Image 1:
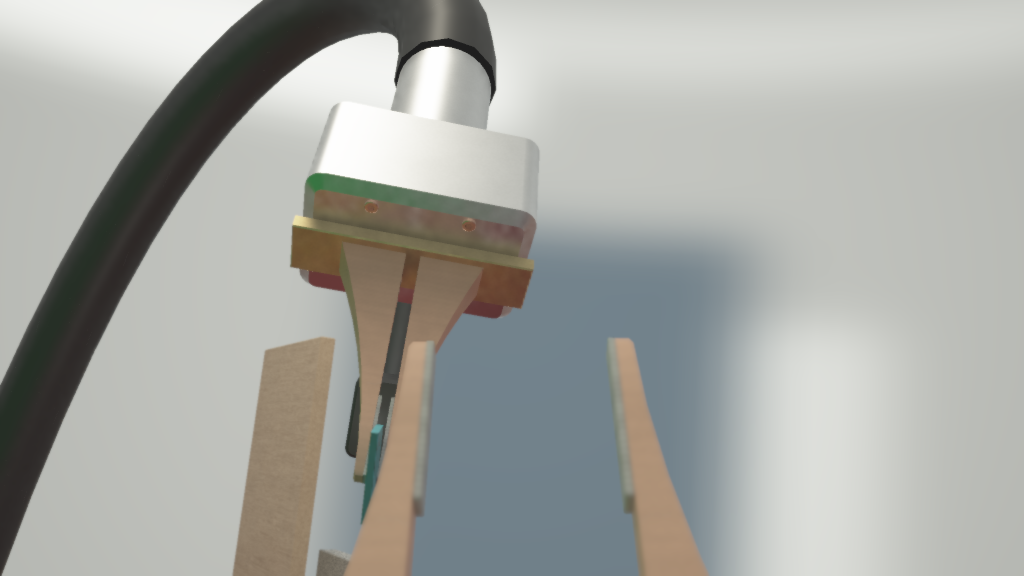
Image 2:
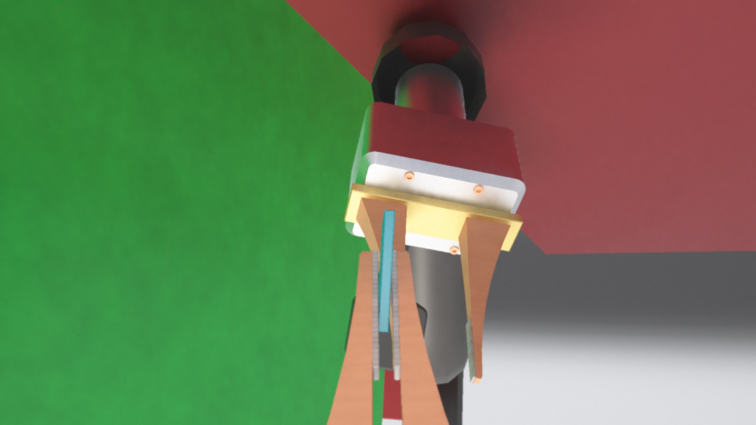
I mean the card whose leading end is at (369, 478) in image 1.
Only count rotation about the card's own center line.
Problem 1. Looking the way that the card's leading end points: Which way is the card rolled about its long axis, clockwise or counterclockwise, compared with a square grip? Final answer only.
Clockwise
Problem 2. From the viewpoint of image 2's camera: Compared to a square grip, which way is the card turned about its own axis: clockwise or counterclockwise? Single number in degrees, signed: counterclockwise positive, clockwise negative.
-4
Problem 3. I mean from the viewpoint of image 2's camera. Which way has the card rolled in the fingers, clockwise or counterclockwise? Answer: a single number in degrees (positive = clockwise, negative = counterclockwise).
4
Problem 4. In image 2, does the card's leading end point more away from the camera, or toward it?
Away
